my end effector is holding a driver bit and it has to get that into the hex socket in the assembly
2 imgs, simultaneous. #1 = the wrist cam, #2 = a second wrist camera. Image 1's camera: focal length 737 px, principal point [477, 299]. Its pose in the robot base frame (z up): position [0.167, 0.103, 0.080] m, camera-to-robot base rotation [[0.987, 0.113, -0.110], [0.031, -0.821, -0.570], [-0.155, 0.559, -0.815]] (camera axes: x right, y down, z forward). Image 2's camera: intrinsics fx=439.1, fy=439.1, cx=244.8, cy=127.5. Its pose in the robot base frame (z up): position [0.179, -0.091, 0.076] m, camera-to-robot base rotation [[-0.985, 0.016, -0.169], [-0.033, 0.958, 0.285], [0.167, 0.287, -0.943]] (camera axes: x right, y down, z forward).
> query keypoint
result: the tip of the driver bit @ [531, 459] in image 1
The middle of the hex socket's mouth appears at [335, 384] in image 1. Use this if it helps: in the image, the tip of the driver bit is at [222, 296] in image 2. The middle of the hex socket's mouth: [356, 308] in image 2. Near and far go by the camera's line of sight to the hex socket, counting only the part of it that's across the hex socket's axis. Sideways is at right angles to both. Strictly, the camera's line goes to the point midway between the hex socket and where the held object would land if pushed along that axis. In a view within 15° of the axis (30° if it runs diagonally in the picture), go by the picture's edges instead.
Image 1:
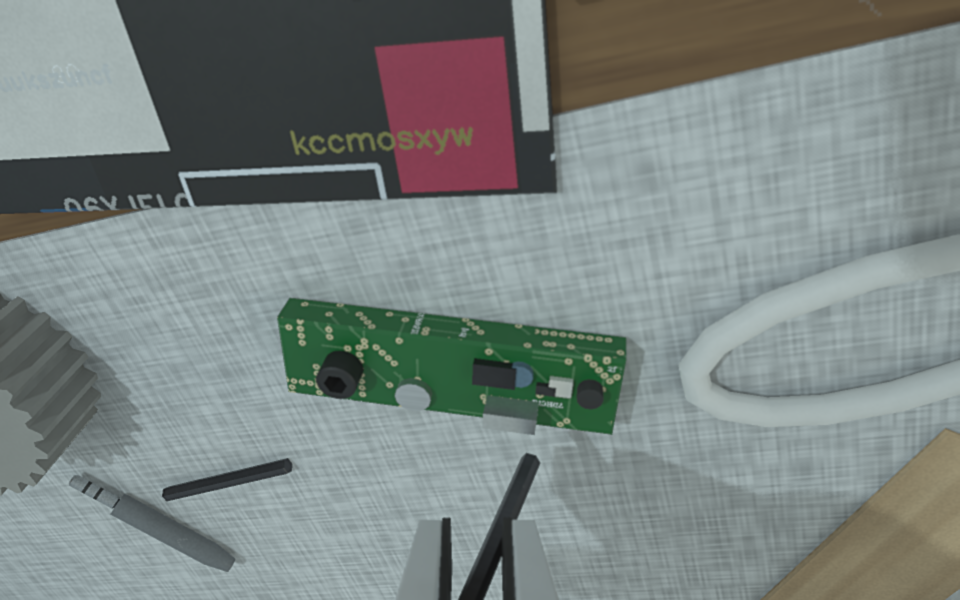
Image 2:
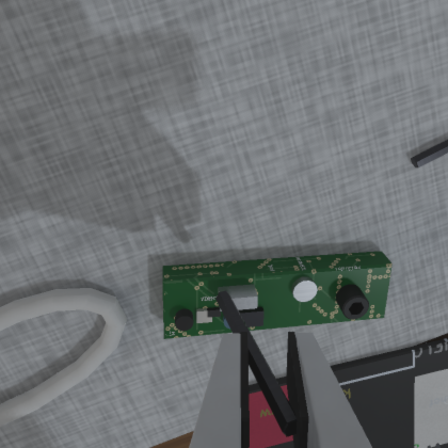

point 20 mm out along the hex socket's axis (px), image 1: [301, 455]
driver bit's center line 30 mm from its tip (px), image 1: [479, 578]
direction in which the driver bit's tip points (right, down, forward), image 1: [0.36, -0.53, 0.77]
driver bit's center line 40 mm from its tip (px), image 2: [287, 420]
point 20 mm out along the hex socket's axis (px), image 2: [386, 359]
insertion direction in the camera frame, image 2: [-0.17, -0.29, 0.94]
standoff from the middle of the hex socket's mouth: 0.0031 m
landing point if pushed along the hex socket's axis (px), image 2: [221, 289]
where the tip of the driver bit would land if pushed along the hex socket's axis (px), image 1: [532, 448]
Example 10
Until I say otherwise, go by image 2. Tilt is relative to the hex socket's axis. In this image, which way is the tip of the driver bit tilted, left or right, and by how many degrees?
Left, 11 degrees
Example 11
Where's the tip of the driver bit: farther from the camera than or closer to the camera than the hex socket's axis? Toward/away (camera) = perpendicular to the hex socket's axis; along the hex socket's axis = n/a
closer
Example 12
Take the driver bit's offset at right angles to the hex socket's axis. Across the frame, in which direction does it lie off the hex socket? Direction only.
left
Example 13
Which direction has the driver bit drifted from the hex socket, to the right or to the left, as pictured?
It has drifted to the left.
